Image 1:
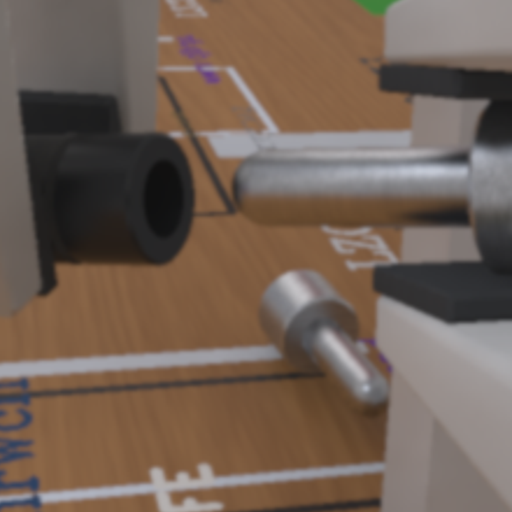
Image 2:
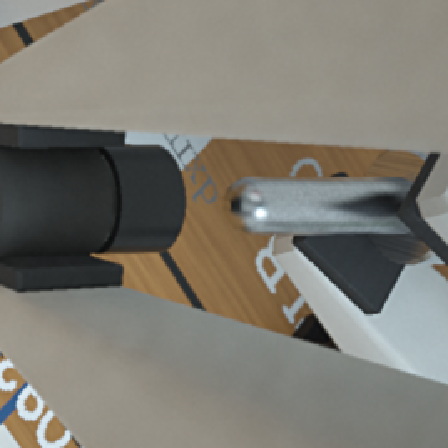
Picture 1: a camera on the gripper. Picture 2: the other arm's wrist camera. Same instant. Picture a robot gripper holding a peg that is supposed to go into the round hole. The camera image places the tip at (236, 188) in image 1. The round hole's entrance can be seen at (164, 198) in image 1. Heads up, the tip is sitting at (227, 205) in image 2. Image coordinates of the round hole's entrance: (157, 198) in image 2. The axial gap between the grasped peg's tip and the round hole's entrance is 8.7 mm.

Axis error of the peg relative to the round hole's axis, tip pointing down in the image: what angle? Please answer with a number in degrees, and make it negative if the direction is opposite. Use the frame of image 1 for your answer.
0.0
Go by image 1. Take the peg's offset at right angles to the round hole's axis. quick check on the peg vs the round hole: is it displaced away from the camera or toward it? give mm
toward the camera, 1.3 mm
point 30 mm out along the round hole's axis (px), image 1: (454, 197)
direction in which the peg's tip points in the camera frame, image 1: [-0.90, 0.03, 0.43]
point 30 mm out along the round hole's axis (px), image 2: (365, 196)
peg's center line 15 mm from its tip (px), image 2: (331, 205)
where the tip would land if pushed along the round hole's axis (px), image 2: (163, 206)
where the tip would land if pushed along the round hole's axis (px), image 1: (157, 188)
